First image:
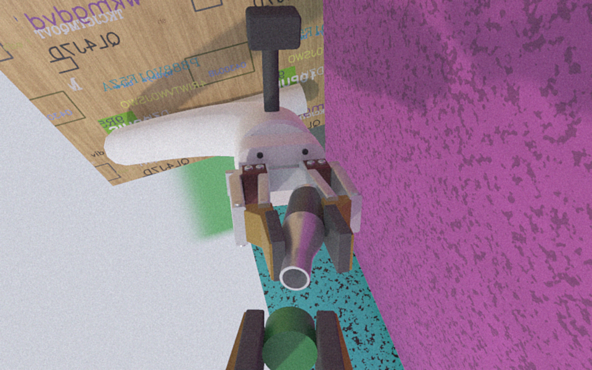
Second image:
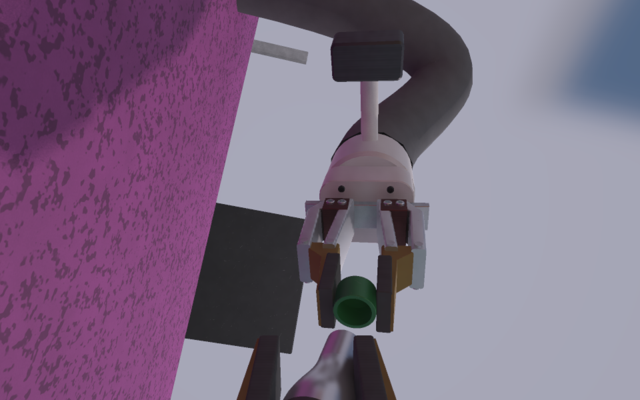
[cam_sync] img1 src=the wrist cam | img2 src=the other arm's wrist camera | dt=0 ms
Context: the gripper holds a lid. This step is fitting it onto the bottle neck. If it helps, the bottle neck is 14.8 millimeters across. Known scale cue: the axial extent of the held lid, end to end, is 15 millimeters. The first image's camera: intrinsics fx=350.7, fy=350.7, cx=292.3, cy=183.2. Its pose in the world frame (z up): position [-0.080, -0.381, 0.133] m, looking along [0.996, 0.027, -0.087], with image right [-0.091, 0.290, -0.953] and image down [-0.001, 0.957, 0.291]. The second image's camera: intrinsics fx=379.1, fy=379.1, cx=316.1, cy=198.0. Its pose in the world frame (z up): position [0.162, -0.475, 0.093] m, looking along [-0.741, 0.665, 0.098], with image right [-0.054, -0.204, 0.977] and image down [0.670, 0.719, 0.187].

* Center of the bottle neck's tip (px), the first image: (294, 278)
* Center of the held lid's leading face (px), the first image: (290, 327)
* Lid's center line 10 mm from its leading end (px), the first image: (289, 345)
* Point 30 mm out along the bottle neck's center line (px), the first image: (285, 329)
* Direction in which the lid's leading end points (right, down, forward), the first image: [0.00, -0.29, 0.96]
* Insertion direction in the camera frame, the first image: [0.12, -0.43, 0.89]
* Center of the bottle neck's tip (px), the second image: (344, 345)
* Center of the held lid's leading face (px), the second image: (354, 312)
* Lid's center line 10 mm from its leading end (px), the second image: (355, 298)
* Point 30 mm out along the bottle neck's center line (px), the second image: (358, 305)
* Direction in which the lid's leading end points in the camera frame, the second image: [-0.17, 0.43, -0.89]
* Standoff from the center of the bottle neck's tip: 27 mm
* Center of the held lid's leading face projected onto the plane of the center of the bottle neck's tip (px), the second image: (341, 348)
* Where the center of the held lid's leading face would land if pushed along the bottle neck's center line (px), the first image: (297, 282)
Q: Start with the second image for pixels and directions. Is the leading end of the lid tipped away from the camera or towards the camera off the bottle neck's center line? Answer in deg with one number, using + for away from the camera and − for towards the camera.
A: 7
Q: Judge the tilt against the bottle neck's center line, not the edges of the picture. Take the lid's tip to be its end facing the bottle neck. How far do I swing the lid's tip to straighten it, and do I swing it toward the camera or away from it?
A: 7°, toward the camera
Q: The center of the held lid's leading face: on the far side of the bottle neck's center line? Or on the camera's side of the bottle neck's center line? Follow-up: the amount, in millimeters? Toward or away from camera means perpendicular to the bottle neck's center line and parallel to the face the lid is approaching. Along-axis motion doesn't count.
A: 2 mm to the far side
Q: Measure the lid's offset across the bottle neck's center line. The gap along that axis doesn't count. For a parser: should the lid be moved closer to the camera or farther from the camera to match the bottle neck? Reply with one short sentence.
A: It should be moved closer to the camera.
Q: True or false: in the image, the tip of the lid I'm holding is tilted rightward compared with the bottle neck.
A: True
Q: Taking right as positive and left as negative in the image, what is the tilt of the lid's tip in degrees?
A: 9°
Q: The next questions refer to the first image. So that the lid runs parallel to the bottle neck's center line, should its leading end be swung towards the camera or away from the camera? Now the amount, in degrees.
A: 10° towards
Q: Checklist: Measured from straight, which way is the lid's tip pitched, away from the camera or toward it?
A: The tip is pitched 10° away from the camera.
